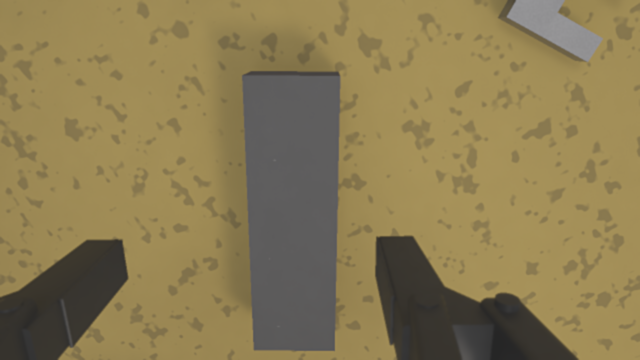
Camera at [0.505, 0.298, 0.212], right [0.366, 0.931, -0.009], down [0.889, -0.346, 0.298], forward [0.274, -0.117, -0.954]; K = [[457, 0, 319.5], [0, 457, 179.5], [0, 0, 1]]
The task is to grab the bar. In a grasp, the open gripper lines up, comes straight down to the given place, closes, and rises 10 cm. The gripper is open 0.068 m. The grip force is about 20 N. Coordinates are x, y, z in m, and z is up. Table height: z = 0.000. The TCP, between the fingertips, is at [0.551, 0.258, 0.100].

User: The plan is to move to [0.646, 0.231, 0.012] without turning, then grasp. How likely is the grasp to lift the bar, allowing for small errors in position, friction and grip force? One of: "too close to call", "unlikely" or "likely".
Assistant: unlikely
